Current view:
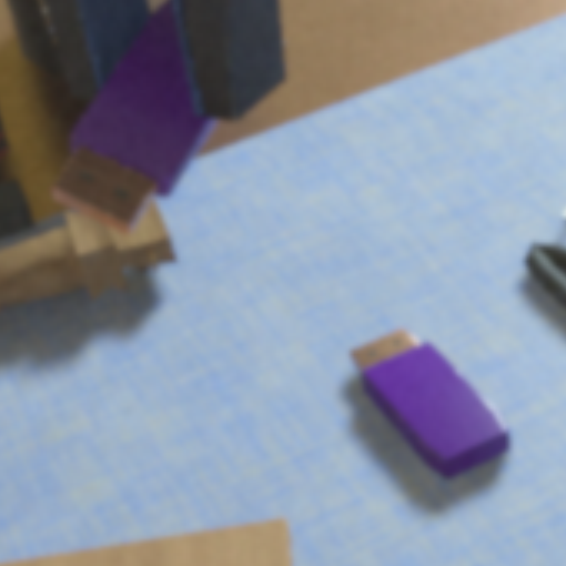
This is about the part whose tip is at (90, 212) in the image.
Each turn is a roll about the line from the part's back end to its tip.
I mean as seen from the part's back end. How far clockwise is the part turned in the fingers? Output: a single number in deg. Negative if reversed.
-27
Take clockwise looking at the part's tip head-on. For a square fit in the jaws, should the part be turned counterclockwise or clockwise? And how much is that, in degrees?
Counterclockwise, 27°
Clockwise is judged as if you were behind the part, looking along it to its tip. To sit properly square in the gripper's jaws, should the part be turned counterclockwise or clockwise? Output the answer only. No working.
Clockwise
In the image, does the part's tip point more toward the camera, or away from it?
Toward
